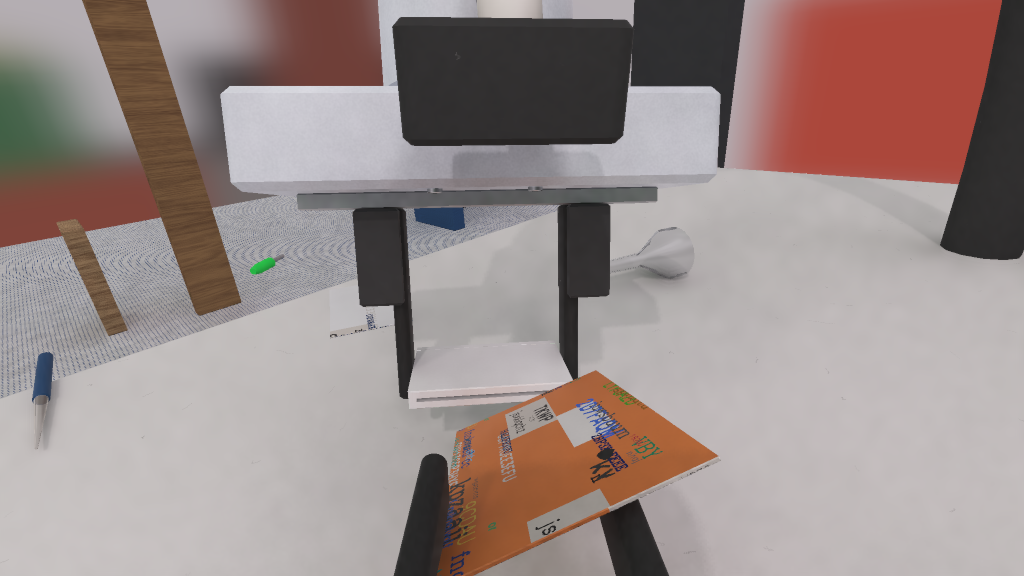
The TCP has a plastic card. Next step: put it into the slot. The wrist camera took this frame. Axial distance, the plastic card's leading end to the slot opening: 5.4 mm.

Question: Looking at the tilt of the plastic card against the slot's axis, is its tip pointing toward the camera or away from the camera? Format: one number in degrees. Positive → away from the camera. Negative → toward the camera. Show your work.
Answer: If it were straight, the plastic card would be seen about 32° from end-on
It's seen about 15° from end-on
Its tail end leans 32 - 15 = 17° toward the camera, so its tip points away from the camera
Answer: 17

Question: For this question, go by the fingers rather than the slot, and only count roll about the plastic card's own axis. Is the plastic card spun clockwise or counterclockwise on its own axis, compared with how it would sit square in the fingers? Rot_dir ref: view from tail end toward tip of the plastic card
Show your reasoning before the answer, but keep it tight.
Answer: Across its tip, its midline runs from [460, 430] to [592, 372]
Square in the fingers, that would run from [455, 404] to [598, 398]
So it's rolled about 22° counterclockwise
Answer: counterclockwise

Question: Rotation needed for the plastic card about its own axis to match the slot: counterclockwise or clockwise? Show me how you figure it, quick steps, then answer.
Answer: Across its tip, its midline runs from [460, 430] to [592, 372]
Matched to the slot, that would run from [455, 405] to [598, 397]
So it's rolled about 21° counterclockwise
Answer: clockwise

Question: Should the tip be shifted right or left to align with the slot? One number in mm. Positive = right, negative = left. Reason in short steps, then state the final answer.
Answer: Tip at [527, 401], slot at [492, 395]
Gap along the axis ≈ 5.4 mm
Pushed straight in, it lands at [525, 393]
Its miss has a component of 32.8 px right
Scale that way ≈ 2.74 px/mm
Offset = 32.8 / 2.74 = 12.0 mm
Answer: -12.0
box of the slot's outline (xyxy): [418, 389, 563, 402]
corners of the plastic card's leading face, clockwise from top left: [460, 429], [592, 371], [593, 373], [461, 432]
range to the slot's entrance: 17.3 cm
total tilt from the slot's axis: 17°
